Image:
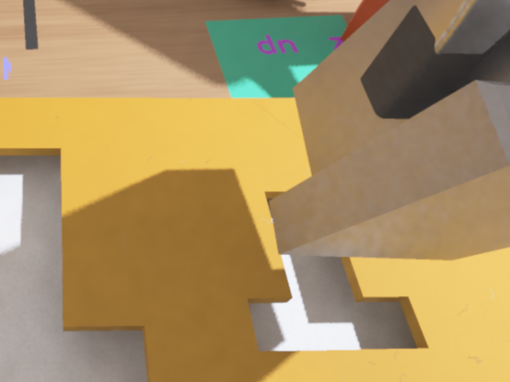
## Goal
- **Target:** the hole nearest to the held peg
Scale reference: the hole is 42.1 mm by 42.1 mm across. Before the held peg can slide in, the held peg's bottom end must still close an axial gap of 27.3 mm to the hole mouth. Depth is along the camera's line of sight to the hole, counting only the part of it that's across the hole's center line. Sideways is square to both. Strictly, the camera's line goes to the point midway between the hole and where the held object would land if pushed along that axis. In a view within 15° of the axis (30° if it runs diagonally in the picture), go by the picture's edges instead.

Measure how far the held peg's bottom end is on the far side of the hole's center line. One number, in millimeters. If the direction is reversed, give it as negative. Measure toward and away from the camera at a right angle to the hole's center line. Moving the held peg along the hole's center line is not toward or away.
7.5
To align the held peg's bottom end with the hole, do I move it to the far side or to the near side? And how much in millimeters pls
7.5 mm to the near side
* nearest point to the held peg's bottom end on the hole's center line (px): (364, 220)
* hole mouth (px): (317, 263)
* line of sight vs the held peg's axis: 39°
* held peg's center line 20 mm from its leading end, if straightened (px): (381, 123)
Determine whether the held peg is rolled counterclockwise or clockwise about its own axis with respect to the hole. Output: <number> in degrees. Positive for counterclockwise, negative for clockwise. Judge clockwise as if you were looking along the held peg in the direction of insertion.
-1
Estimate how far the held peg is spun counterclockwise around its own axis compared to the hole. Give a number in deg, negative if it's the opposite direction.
-1
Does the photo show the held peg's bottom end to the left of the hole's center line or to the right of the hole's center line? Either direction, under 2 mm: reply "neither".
left
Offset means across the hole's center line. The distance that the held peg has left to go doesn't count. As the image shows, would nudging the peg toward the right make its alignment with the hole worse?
No
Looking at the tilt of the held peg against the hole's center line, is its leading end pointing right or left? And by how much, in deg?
12° left
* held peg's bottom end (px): (341, 169)
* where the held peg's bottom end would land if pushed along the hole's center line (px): (300, 216)
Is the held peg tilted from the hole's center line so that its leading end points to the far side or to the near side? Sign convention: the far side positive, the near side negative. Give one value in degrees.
1
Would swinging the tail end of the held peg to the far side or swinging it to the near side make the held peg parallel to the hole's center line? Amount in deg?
1° to the far side
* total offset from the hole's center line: 13.2 mm
